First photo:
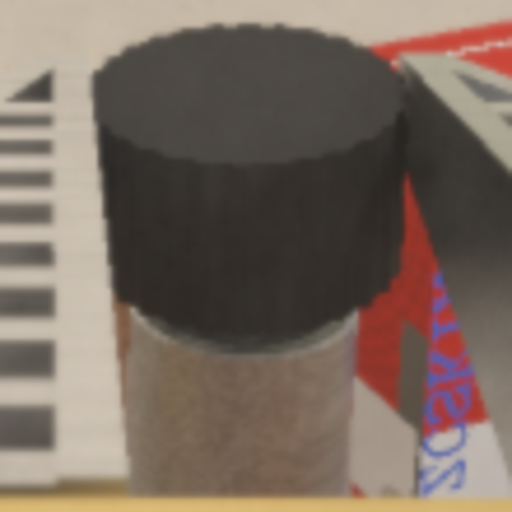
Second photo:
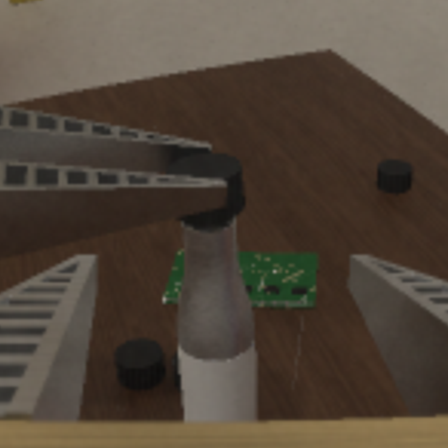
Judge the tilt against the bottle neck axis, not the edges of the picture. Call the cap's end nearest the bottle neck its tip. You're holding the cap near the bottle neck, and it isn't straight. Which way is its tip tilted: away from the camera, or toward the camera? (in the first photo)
away
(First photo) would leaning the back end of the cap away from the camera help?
yes
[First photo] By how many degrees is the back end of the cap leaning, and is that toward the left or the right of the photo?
2°, toward the left.
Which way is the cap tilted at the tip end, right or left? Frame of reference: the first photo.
Right
